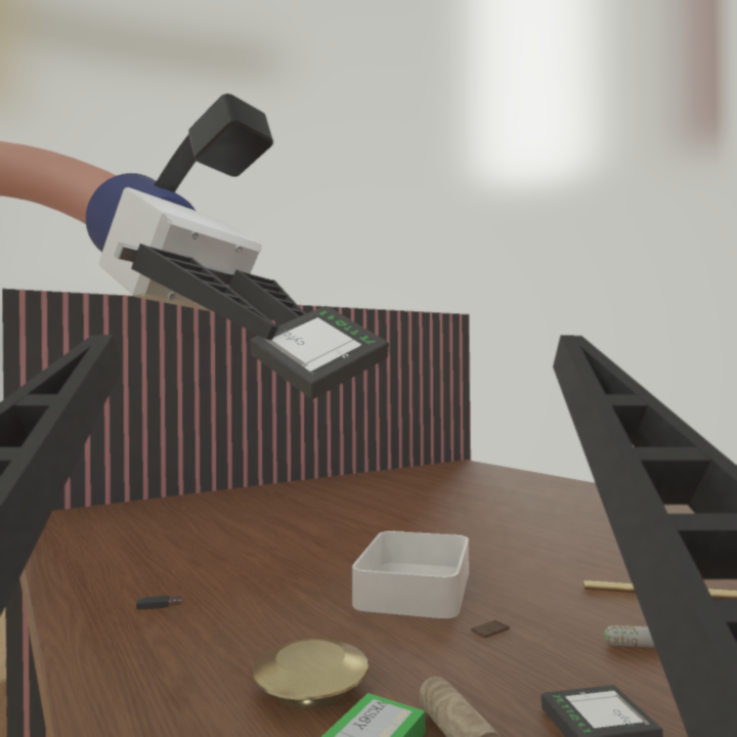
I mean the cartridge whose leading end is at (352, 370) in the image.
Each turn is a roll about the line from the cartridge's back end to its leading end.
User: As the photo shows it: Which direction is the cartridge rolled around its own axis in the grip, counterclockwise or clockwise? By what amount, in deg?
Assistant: Counterclockwise, 30.7 degrees
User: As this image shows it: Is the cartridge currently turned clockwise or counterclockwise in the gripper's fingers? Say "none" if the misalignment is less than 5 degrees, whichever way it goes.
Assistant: Counterclockwise
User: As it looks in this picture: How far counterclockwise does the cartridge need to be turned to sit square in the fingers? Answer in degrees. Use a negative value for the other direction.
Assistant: -30.7
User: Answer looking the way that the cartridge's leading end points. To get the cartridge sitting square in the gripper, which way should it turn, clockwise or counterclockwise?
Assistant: Counterclockwise
